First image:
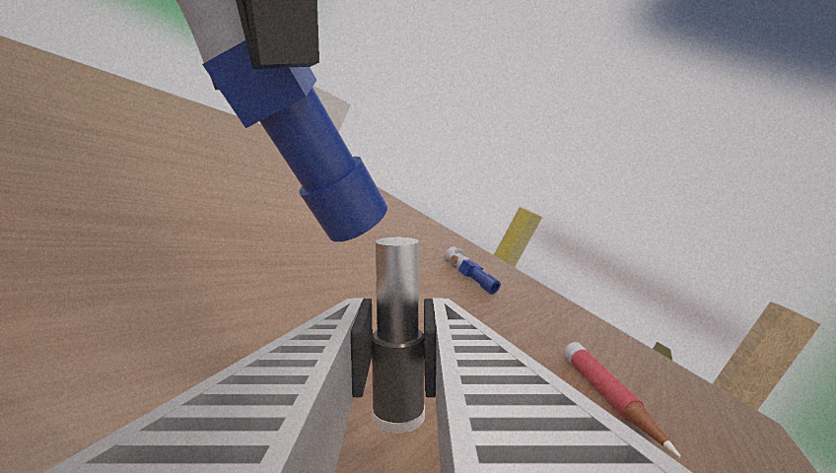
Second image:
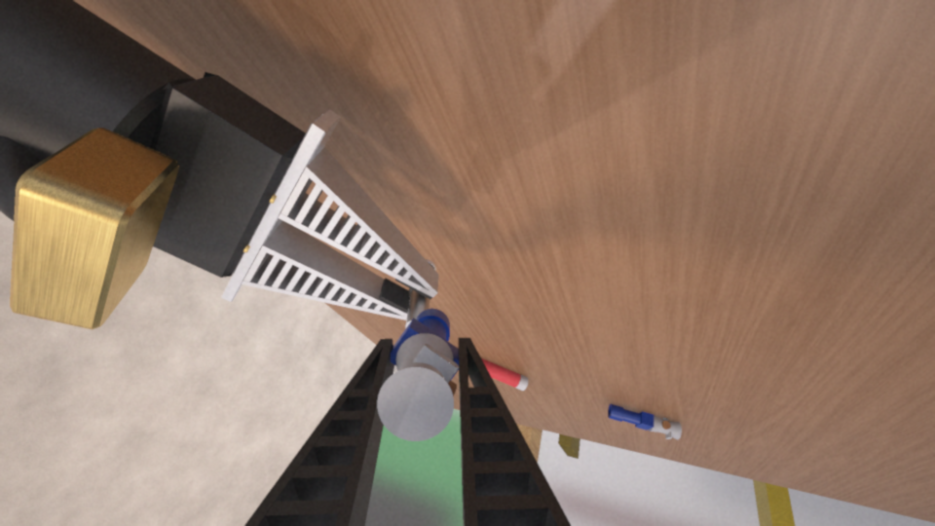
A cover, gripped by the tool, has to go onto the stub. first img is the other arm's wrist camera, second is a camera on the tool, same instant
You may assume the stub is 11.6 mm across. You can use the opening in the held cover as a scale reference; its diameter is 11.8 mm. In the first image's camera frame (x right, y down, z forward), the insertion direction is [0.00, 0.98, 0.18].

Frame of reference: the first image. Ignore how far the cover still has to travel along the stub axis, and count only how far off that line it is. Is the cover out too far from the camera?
Yes
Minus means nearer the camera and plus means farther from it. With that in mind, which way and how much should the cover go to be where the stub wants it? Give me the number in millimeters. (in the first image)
-4.3 mm
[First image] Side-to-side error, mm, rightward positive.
-10.2 mm
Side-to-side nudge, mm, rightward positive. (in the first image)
10.2 mm
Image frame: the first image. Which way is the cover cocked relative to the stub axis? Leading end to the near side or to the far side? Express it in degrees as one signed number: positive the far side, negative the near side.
18
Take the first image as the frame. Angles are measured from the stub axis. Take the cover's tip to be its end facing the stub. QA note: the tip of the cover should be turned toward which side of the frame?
Left
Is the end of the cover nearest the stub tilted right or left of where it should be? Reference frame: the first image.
right
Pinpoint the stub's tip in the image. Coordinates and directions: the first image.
(397, 241)
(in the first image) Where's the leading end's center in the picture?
(358, 221)
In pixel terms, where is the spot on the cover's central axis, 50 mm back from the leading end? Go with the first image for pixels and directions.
(246, 39)
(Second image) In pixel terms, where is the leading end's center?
(432, 325)
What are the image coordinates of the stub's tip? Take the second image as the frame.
(416, 327)
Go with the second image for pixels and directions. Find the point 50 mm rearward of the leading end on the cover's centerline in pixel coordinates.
(424, 362)
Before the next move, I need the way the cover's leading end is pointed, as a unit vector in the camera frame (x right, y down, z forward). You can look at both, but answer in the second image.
[-0.02, -0.06, 1.00]
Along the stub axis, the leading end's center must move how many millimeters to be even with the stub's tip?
4.7 mm
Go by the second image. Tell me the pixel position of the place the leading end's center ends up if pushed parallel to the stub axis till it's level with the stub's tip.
(432, 319)
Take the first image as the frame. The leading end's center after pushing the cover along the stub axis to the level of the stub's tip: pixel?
(359, 238)
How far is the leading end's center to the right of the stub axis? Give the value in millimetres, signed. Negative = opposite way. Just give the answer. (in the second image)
8.2
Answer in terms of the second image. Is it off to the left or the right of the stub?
right
